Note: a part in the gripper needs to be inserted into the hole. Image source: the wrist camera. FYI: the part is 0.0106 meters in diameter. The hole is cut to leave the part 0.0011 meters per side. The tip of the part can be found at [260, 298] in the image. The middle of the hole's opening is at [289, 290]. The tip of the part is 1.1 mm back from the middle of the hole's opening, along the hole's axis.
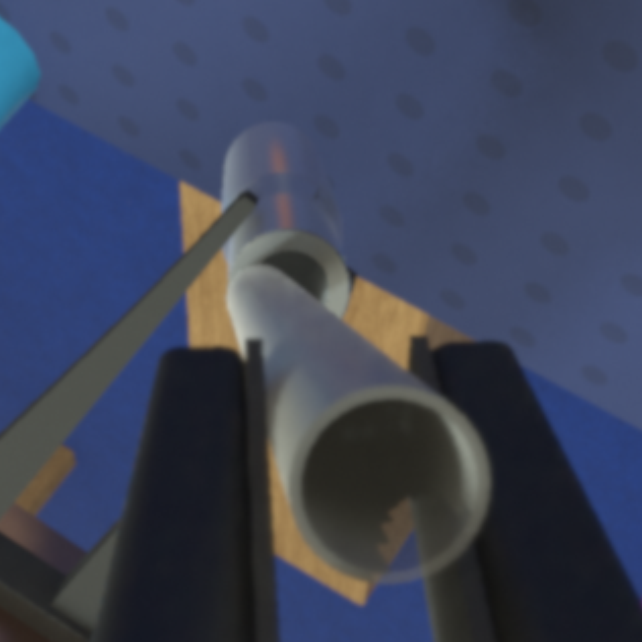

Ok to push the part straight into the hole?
Not yet. Swing the part's back end 10° down in the image, pivoting on its tip. Move the part 5 mm right and 1 mm up in the image. Then guide it straight in.

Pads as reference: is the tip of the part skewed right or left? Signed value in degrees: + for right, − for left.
-1

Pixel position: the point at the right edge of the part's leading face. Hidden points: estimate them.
[293, 298]

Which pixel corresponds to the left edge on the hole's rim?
[249, 290]

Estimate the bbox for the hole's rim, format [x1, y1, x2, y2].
[249, 250, 329, 329]

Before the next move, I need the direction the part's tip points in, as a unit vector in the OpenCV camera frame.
[-0.03, -0.19, 0.98]

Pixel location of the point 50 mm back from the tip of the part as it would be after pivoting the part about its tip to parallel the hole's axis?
[265, 391]

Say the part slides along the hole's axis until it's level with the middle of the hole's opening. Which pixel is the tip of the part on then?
[260, 296]

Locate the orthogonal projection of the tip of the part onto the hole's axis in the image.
[289, 291]
